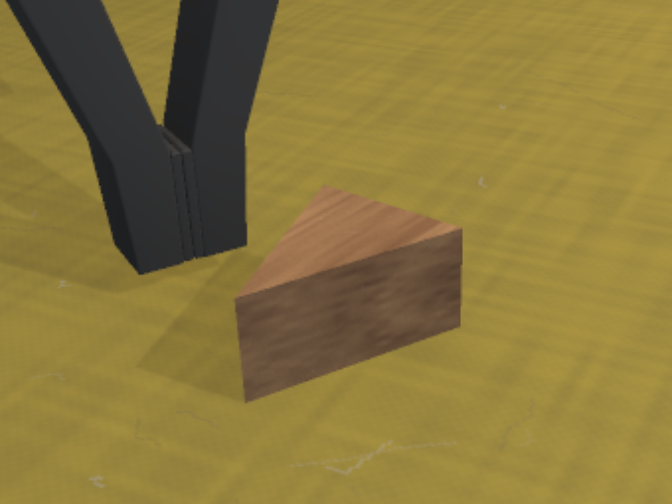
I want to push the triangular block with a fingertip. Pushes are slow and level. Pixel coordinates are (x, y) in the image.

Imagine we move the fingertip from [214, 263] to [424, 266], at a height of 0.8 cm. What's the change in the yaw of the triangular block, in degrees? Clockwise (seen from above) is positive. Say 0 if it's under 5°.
47
